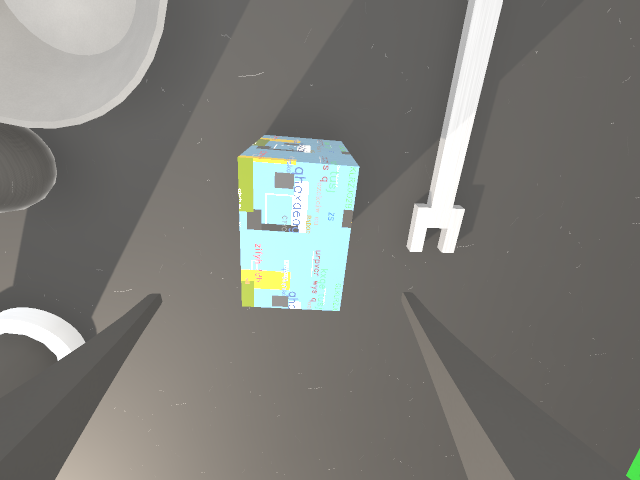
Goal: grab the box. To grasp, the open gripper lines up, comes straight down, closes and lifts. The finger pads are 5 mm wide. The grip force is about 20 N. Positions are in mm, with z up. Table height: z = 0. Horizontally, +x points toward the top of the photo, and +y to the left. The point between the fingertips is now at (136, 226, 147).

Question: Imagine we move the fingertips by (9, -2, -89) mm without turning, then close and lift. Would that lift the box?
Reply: Yes.

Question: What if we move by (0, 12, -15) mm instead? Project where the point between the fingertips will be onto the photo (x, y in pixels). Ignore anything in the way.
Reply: (256, 275)

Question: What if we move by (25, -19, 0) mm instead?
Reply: (335, 235)

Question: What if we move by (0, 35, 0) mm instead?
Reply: (188, 298)

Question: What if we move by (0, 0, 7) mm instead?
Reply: (281, 308)

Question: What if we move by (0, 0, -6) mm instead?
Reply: (284, 287)

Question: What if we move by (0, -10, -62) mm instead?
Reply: (309, 230)

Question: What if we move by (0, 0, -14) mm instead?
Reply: (285, 276)

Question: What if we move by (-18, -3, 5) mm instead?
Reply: (291, 344)
